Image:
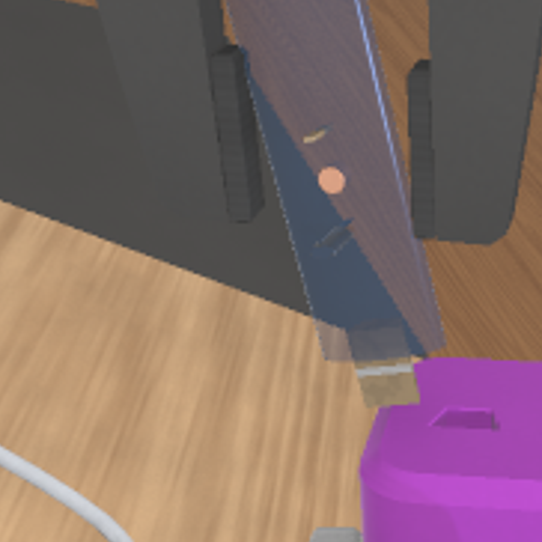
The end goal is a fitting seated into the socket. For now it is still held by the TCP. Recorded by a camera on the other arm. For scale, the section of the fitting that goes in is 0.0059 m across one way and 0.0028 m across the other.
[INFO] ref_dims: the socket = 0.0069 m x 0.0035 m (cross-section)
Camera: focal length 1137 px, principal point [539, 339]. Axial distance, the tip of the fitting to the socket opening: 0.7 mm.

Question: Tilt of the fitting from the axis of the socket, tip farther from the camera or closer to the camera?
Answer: Closer

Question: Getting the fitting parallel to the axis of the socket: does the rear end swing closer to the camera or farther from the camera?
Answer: Closer

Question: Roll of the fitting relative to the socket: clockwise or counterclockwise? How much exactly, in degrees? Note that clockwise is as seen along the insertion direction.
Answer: 7 deg clockwise

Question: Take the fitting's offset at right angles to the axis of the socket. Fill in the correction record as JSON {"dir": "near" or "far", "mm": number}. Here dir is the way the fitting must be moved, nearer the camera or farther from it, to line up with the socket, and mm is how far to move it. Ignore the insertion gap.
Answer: {"dir": "near", "mm": 2.6}

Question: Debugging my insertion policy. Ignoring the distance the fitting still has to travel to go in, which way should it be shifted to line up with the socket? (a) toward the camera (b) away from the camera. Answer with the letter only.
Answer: a

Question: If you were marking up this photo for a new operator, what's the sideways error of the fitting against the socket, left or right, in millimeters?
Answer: Left, 7.1 mm

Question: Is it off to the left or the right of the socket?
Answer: left

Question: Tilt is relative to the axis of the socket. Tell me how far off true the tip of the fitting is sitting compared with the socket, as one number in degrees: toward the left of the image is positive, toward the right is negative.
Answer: -11°

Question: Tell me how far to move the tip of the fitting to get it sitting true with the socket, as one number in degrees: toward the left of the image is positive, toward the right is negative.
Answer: 11°
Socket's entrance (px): [467, 417]
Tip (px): [397, 399]
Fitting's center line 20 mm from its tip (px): [349, 214]
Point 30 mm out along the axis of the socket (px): [467, 130]
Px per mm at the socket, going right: 9.9
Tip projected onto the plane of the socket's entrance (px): [397, 405]
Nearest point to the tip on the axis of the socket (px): [467, 411]
